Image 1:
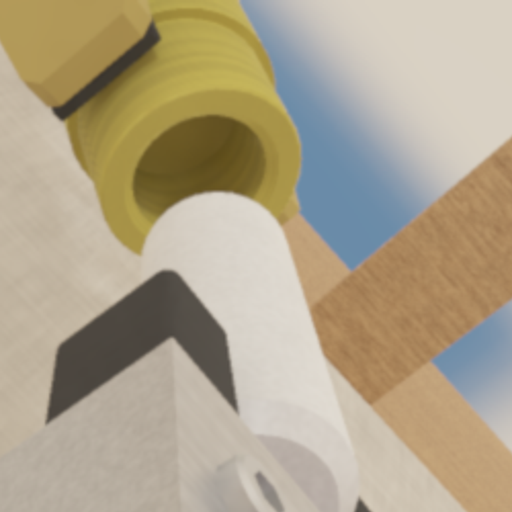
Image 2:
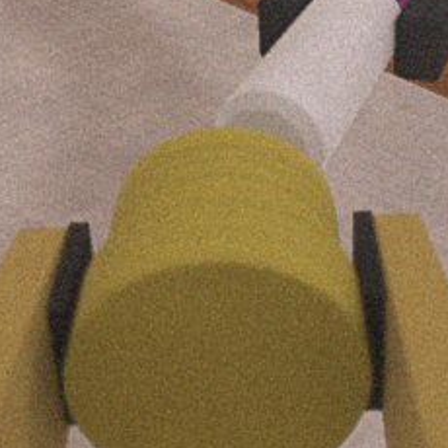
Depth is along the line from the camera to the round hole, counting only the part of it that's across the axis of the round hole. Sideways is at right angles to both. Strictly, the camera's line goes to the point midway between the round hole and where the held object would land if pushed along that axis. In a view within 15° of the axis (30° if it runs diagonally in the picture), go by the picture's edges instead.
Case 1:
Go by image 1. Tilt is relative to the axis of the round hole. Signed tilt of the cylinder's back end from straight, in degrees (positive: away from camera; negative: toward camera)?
-21°

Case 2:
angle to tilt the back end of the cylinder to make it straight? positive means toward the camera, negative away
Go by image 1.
-21°

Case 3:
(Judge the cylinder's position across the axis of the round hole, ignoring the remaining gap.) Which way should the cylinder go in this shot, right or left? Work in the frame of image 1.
It should go right.

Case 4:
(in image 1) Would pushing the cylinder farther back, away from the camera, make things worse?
No

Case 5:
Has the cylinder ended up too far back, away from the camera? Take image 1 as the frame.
No

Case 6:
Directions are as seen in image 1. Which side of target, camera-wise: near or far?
Near.

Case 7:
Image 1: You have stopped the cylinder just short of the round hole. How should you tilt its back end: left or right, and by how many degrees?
Right, 5°
